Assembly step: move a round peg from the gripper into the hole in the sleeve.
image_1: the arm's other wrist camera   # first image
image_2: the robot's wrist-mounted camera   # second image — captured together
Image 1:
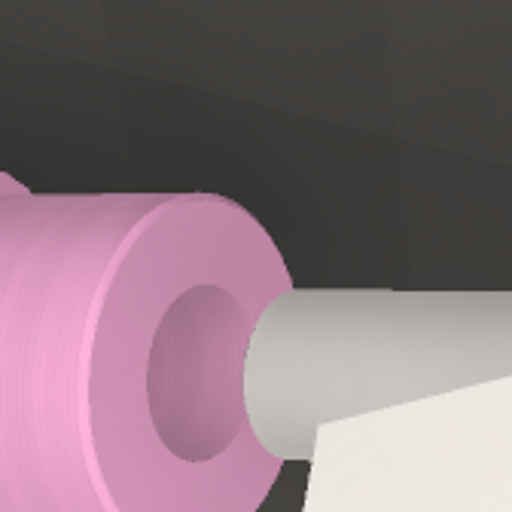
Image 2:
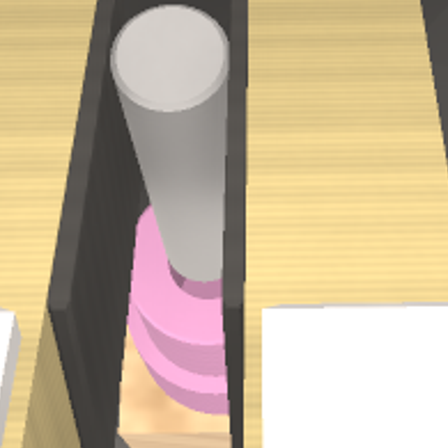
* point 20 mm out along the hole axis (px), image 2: (198, 198)
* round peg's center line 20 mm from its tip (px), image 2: (193, 178)
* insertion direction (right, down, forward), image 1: [-0.88, 0.10, 0.47]
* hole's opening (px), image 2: (209, 258)
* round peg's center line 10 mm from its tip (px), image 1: (449, 378)
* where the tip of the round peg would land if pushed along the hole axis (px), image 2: (208, 258)
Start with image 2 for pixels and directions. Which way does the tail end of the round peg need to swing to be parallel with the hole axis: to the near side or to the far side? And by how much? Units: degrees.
0°
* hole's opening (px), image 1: (202, 372)
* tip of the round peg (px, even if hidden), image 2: (205, 243)
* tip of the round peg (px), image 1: (287, 373)
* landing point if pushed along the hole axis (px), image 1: (201, 370)
